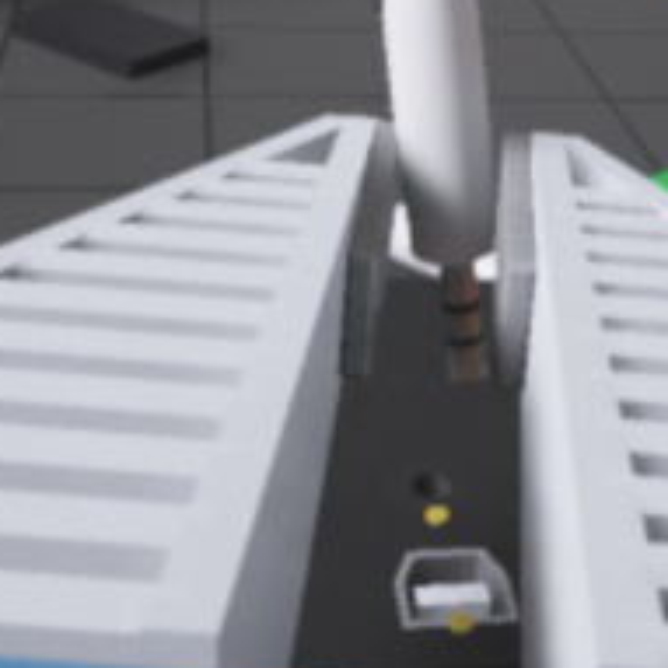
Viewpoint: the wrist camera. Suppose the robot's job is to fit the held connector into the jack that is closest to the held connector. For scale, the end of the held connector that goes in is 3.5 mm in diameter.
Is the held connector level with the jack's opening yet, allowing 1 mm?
No
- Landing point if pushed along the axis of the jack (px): (458, 487)
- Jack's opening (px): (430, 485)
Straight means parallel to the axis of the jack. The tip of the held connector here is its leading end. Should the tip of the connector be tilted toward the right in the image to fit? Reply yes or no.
no
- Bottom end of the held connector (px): (468, 377)
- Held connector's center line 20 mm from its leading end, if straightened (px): (486, 185)
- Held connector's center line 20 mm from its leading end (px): (448, 185)
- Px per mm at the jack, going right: 10.3
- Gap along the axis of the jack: 12.0 mm
